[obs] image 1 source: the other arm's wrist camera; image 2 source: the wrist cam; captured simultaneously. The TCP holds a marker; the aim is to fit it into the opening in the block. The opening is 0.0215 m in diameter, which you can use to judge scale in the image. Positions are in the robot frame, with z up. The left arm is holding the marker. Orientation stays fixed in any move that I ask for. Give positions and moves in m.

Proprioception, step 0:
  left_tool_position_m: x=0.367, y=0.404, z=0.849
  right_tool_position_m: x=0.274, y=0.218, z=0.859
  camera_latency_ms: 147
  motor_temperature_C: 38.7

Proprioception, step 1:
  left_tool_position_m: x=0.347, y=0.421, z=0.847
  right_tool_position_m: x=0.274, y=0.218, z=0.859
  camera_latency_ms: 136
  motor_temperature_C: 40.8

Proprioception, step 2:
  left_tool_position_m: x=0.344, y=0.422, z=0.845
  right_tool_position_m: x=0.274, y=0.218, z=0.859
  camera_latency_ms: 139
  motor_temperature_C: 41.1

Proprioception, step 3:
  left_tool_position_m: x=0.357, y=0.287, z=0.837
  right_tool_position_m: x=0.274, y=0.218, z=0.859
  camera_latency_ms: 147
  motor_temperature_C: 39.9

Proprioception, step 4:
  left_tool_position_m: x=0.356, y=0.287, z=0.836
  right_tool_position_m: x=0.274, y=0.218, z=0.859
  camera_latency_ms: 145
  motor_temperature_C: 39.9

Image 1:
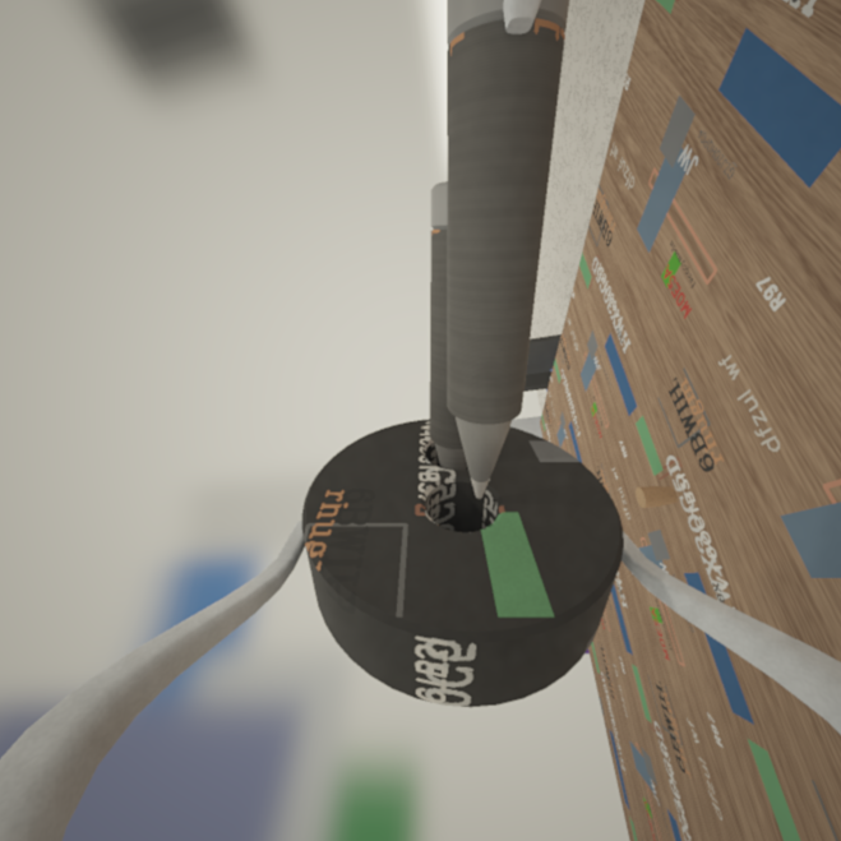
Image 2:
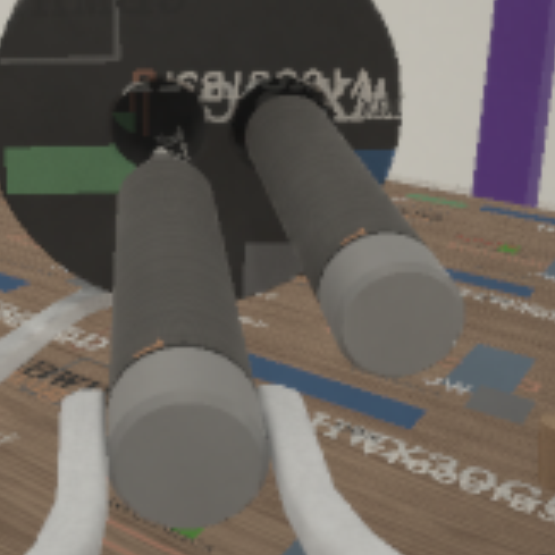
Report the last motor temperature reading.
39.9 C
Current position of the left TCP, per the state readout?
x=0.356, y=0.287, z=0.836
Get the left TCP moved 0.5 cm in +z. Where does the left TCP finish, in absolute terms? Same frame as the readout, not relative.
x=0.356, y=0.287, z=0.841
